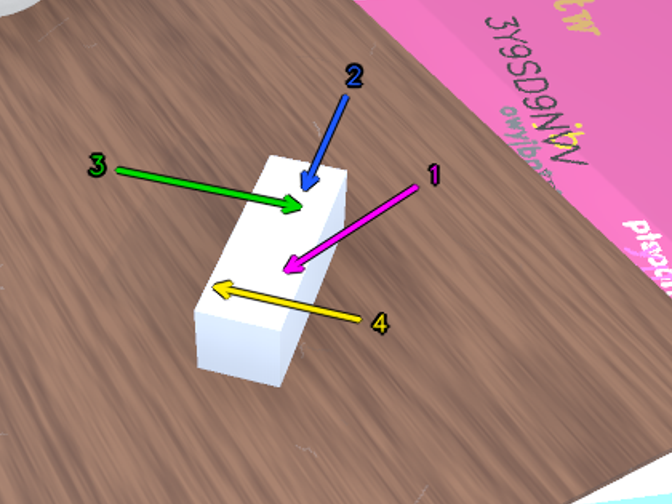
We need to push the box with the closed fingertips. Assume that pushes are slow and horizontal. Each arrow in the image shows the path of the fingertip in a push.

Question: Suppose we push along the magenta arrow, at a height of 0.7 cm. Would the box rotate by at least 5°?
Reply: Yes
